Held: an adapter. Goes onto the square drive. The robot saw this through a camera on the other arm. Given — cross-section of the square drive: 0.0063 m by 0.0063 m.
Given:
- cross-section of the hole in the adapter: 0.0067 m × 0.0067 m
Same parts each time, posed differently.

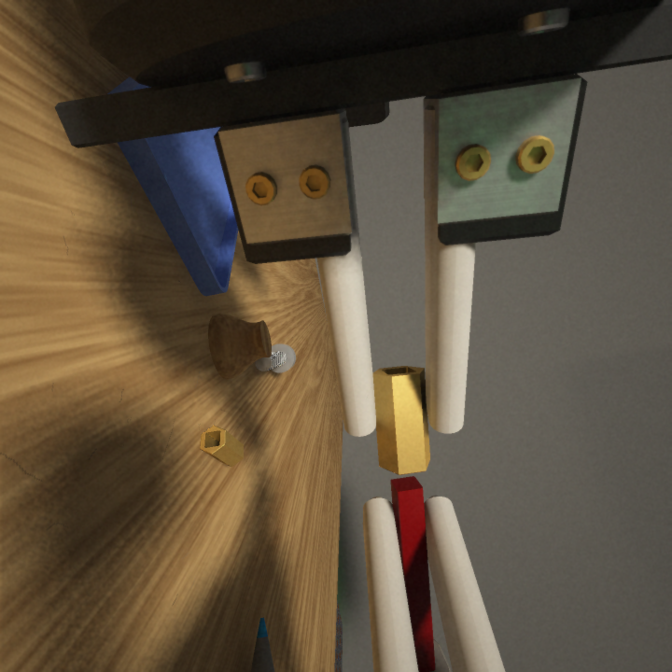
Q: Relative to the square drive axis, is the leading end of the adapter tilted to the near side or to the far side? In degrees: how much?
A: 0°

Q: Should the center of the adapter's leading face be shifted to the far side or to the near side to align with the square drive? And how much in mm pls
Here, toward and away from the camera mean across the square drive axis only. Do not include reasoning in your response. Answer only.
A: Far side, 0.1 mm

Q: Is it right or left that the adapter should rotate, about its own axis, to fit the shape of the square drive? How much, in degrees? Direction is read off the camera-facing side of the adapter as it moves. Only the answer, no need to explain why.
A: 0°
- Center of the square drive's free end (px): (406, 483)

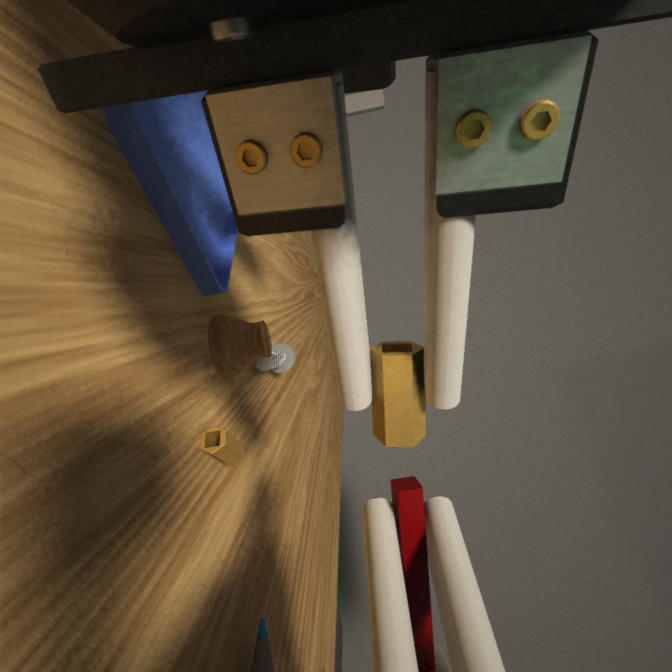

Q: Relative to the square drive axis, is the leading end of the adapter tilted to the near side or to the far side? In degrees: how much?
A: Far side, 9°

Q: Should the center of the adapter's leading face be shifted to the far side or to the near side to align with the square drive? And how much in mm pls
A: Near side, 2.5 mm

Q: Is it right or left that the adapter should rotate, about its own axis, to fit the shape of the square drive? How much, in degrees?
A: Right, 16°
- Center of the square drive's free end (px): (406, 483)

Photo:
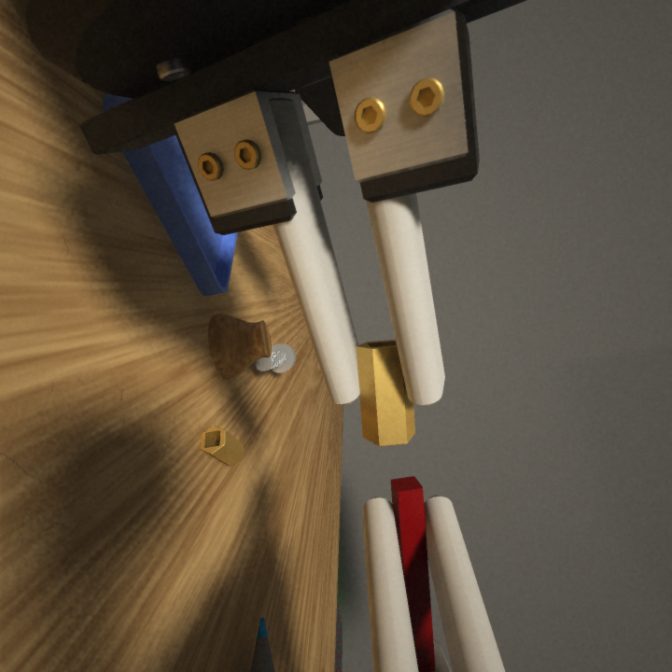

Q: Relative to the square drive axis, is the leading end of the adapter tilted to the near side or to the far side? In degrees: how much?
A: Far side, 2°

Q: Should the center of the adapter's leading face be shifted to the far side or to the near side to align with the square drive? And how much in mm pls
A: Near side, 0.7 mm

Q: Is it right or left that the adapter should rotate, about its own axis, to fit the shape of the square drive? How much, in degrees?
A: Right, 6°
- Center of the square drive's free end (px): (406, 483)

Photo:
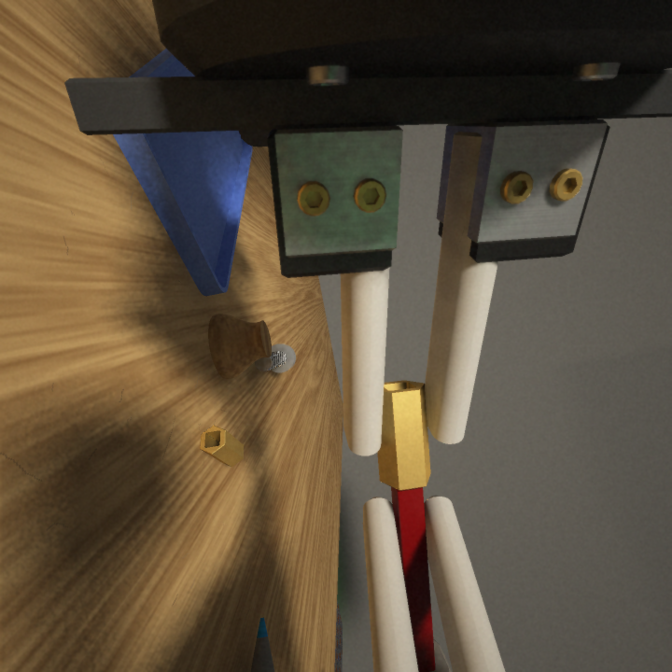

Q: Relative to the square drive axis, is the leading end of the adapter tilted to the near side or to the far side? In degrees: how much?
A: 0°

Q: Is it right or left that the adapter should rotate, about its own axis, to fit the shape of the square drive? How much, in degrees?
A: 0°
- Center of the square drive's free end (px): (406, 483)
